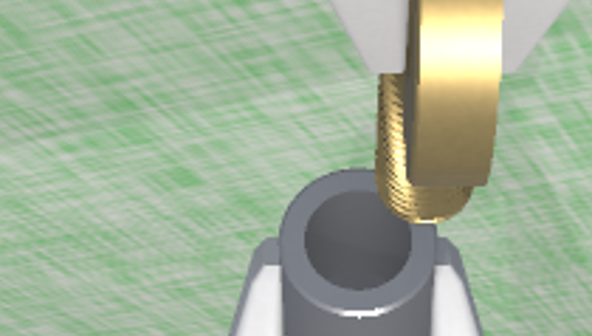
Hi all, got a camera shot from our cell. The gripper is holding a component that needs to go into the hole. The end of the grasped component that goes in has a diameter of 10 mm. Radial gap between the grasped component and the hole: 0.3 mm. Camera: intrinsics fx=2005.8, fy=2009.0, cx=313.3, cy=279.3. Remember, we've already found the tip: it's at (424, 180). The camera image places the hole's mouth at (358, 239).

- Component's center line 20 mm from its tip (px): (433, 89)
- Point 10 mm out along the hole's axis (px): (359, 199)
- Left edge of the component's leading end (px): (376, 177)
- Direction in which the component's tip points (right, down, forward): [0.01, 0.36, 0.93]
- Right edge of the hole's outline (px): (412, 243)
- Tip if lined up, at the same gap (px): (358, 235)
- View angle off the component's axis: 24°
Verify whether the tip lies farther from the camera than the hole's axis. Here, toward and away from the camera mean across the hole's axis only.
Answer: Yes
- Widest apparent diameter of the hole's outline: 108 px
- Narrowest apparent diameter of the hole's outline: 99 px
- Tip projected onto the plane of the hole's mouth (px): (424, 185)
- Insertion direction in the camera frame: [0.01, 0.36, 0.93]
